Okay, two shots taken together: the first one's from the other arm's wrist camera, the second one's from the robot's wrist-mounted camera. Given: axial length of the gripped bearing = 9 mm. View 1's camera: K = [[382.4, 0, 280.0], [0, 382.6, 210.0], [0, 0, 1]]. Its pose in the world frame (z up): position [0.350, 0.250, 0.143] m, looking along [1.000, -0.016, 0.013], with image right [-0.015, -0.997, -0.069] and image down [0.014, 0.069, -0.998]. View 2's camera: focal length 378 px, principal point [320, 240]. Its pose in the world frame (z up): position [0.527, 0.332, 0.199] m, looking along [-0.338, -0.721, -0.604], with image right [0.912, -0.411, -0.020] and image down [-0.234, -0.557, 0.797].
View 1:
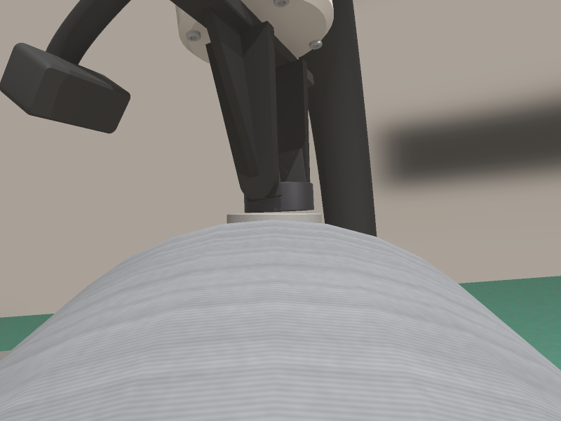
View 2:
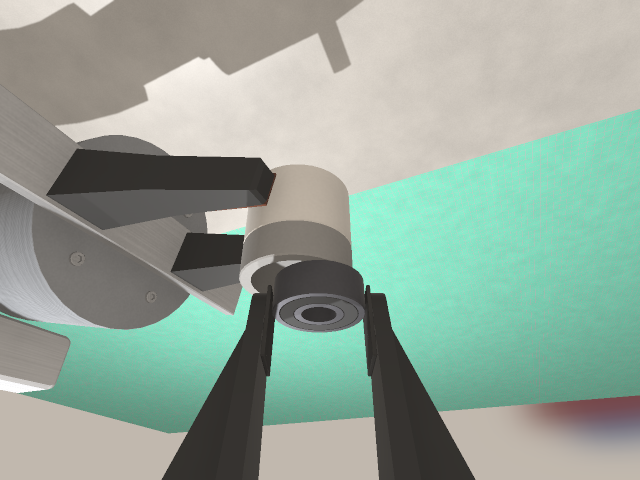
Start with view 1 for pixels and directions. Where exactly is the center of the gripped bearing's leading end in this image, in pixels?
[279, 211]

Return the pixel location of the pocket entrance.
[274, 213]

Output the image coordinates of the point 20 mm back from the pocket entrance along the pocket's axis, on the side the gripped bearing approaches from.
[274, 154]

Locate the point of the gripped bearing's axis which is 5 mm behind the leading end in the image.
[278, 197]

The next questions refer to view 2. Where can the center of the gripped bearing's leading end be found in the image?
[319, 284]

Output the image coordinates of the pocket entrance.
[296, 283]

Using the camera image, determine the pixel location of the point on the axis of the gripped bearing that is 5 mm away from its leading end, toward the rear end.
[318, 300]

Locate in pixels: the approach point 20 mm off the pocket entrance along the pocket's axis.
[293, 353]

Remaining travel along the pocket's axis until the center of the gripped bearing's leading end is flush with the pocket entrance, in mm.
0.7 mm

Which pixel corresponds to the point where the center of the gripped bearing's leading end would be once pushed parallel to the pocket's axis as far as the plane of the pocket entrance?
[319, 281]

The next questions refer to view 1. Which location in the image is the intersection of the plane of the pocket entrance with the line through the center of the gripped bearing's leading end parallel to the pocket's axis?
[279, 213]

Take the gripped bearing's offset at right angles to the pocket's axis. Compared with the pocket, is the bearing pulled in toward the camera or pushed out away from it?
Pushed out

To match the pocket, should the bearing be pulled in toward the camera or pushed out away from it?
Pulled in

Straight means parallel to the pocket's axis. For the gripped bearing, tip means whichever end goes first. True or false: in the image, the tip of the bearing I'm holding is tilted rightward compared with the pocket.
True

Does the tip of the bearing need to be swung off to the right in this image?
No.

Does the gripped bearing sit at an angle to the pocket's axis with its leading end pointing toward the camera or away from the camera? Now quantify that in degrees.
1° toward

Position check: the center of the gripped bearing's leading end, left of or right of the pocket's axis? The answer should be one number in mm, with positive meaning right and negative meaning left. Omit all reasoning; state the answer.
1.8

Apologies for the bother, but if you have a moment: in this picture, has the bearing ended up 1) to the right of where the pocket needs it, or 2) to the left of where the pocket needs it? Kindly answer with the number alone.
1

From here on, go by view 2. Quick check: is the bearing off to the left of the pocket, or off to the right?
It's off to the right.

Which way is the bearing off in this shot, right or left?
It's off to the right.

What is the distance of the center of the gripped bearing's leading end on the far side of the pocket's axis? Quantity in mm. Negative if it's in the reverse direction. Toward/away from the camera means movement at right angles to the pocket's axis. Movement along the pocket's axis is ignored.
-1.2

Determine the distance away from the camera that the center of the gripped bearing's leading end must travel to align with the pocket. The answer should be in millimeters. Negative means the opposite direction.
1.2
